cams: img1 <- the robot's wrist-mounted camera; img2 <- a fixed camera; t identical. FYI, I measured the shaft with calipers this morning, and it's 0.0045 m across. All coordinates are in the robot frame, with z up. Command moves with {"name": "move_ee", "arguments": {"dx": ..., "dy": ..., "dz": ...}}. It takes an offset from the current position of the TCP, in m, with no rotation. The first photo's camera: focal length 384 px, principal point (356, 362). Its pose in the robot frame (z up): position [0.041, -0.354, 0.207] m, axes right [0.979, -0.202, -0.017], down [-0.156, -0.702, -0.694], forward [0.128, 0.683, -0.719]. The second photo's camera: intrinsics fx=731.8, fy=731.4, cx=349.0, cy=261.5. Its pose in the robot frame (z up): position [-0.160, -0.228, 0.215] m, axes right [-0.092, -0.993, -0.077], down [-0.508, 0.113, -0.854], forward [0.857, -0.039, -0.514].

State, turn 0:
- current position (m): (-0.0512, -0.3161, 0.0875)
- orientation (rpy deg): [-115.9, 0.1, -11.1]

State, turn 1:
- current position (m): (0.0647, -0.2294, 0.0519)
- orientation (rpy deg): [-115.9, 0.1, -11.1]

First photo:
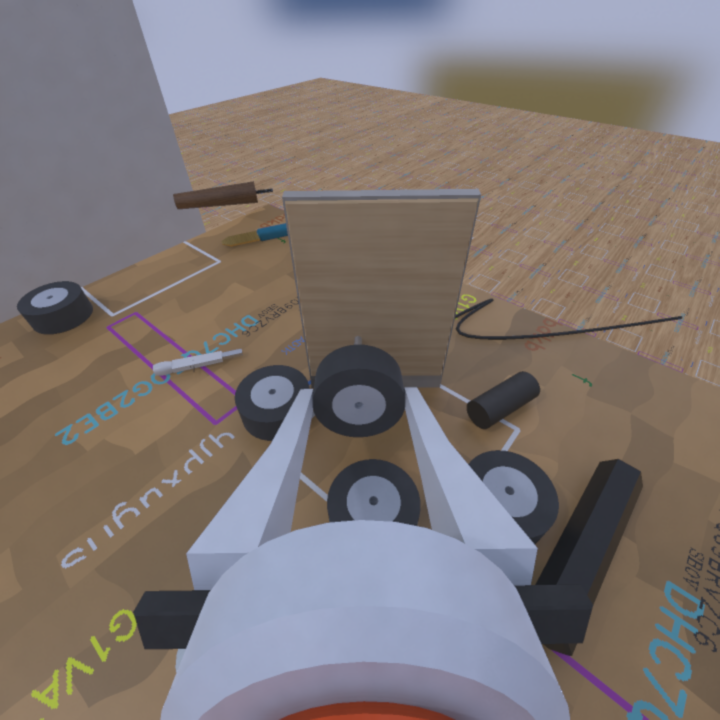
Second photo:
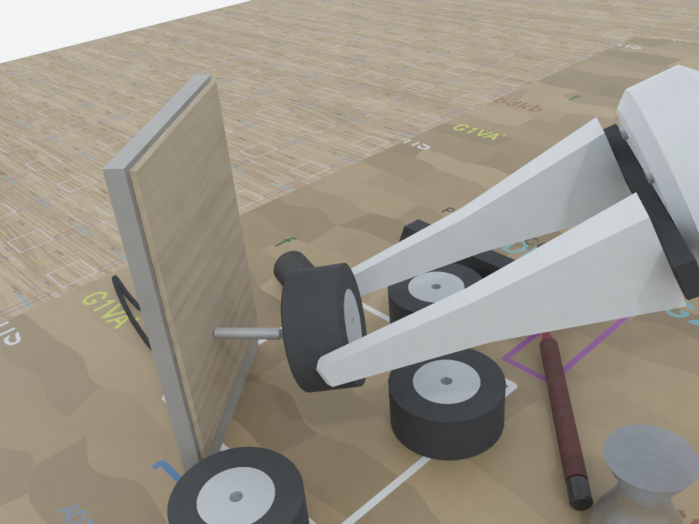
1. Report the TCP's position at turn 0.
(-0.0512, -0.3161, 0.0875)

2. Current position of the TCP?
(0.0647, -0.2294, 0.0519)

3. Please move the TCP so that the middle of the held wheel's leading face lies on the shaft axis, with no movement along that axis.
{"name": "move_ee", "arguments": {"dx": -0.0005, "dy": 0.0001, "dz": -0.0010}}

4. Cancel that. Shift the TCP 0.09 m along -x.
{"name": "move_ee", "arguments": {"dx": -0.0900, "dy": 0.0000, "dz": 0.0000}}
